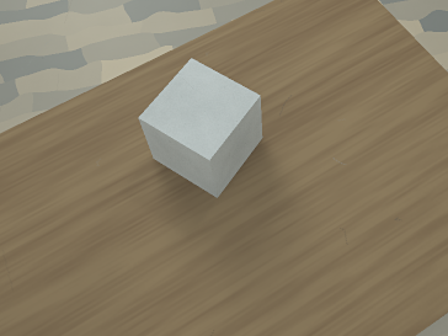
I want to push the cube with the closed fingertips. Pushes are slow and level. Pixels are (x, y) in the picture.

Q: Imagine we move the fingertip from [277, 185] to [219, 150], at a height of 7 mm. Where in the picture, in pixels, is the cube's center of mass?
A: [204, 128]

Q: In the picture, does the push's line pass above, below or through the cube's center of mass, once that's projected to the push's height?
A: Through it

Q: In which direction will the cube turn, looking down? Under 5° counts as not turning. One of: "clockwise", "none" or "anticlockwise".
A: none
